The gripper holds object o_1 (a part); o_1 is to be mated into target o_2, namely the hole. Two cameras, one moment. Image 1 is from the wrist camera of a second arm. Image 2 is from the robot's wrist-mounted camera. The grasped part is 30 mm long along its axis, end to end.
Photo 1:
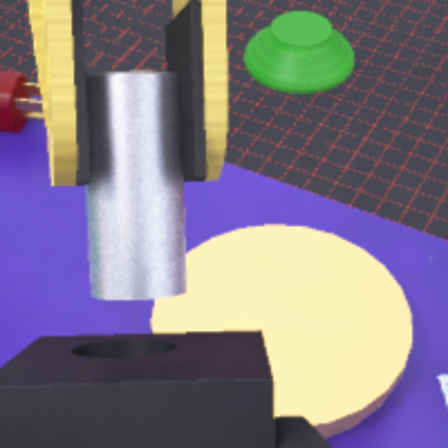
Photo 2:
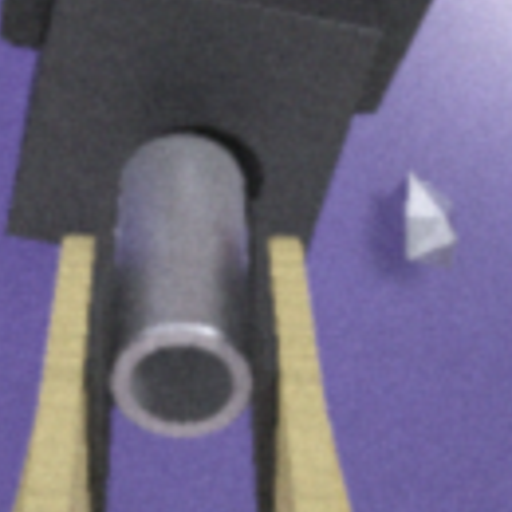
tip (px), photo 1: (139, 293)
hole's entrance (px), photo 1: (124, 348)
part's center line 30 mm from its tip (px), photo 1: (129, 78)
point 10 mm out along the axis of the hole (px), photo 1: (121, 281)
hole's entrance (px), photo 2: (197, 179)
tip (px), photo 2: (181, 186)
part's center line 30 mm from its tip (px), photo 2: (181, 382)
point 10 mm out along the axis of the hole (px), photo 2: (198, 234)
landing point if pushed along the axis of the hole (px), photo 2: (181, 140)
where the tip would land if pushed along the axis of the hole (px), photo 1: (141, 353)
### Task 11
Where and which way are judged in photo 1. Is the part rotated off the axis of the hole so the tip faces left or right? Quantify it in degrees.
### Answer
0°
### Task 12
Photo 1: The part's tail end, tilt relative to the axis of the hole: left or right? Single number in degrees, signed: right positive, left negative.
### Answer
0
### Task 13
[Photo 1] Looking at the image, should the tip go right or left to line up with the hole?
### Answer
left
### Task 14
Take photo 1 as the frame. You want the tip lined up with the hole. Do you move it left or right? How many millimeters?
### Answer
left, 2.5 mm
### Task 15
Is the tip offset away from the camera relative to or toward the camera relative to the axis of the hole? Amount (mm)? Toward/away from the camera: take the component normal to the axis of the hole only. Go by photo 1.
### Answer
toward, 5.4 mm
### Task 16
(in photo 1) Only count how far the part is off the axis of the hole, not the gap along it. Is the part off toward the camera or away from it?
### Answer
toward
